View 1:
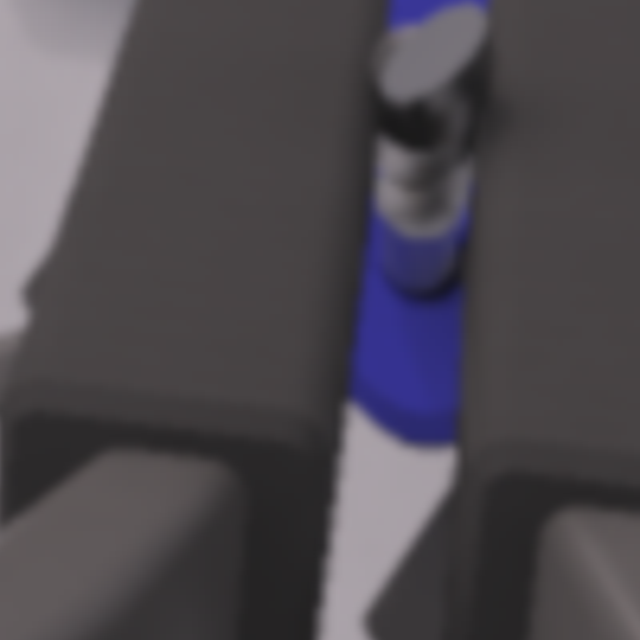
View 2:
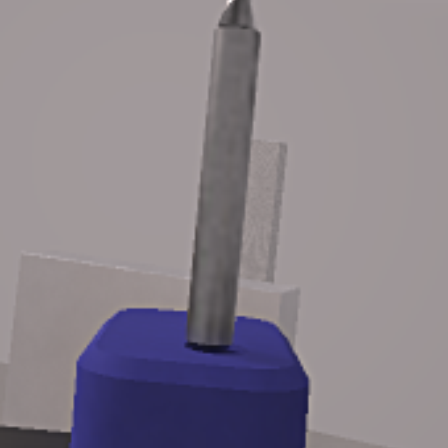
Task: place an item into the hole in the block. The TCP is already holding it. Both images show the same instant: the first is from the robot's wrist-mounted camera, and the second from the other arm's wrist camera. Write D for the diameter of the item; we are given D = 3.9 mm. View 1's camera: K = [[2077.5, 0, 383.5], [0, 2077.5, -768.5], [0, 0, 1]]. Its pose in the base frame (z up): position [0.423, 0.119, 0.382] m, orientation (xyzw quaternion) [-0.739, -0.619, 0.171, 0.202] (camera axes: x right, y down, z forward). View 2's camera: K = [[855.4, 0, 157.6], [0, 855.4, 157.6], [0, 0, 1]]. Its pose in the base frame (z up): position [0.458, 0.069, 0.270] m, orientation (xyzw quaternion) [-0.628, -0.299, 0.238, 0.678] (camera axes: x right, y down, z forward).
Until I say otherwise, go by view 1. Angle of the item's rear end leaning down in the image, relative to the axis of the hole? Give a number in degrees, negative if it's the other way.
0
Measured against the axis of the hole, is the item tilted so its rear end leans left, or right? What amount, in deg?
1 degree right
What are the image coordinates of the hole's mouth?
(428, 257)
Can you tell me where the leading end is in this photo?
(416, 251)
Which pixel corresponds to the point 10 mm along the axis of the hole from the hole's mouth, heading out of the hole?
(426, 236)
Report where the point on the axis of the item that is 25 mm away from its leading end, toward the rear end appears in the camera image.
(422, 190)
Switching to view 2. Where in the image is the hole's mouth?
(216, 347)
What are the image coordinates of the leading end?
(208, 345)
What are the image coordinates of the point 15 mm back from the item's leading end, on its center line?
(226, 158)
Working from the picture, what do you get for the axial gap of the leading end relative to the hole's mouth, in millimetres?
0.1
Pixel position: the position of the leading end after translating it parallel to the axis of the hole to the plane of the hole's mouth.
(208, 347)
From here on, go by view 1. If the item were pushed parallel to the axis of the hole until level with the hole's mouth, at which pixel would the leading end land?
(416, 251)
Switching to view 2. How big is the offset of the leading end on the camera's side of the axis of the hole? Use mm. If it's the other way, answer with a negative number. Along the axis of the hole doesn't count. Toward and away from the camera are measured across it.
0.2
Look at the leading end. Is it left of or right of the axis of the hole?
Left
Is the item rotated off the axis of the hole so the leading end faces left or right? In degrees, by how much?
1 degree left
